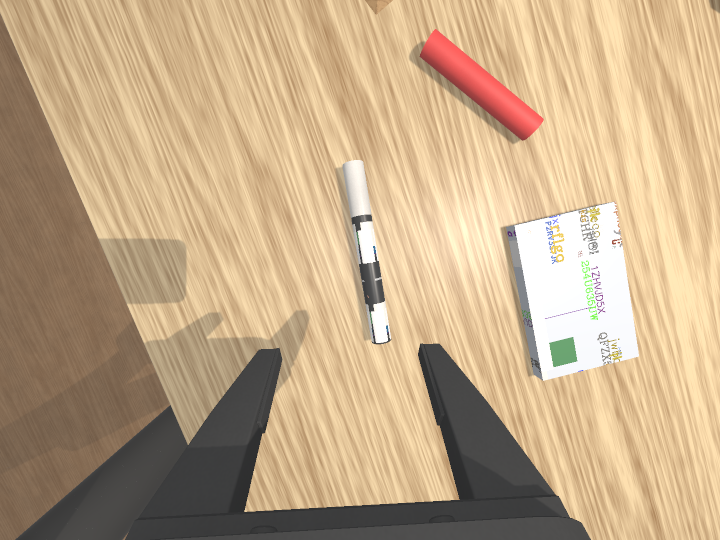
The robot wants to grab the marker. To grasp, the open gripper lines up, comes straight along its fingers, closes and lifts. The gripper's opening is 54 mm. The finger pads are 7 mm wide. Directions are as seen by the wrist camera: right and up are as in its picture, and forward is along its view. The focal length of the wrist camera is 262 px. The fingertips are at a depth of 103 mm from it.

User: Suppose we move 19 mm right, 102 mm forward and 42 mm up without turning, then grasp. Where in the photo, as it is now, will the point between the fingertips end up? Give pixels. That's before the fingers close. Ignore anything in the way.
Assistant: (380, 257)

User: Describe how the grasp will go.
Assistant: It's held firmly, and lifts cleanly.
